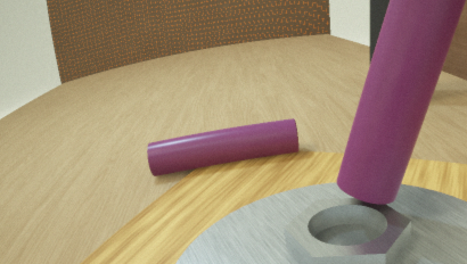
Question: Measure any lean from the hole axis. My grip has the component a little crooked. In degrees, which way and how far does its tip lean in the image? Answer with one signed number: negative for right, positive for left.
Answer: 17°

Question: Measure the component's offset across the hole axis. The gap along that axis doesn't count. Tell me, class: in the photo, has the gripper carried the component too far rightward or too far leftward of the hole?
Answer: It has carried it too far rightward.

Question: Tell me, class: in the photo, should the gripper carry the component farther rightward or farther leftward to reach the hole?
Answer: It should carry it farther leftward.

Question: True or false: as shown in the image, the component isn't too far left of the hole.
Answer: True

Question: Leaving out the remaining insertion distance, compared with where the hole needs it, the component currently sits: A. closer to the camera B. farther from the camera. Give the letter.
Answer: B
